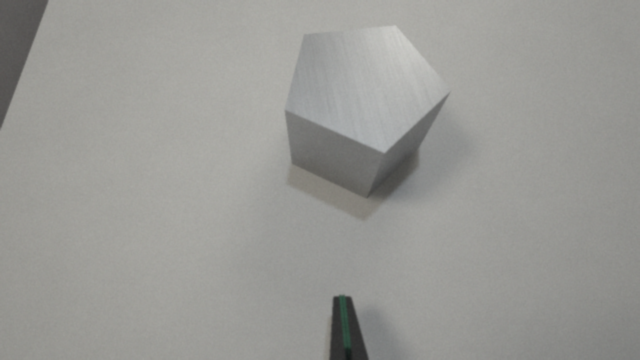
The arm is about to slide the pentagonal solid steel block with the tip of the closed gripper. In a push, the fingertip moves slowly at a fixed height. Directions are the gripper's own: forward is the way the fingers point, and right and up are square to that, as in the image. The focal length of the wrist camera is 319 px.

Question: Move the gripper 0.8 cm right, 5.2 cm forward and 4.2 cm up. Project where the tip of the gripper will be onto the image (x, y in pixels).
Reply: [353, 148]

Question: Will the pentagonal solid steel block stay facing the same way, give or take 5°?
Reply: Yes

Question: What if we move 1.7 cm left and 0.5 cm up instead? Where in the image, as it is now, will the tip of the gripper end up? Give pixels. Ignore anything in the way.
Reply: [295, 293]

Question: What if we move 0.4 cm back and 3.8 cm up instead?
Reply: [346, 222]
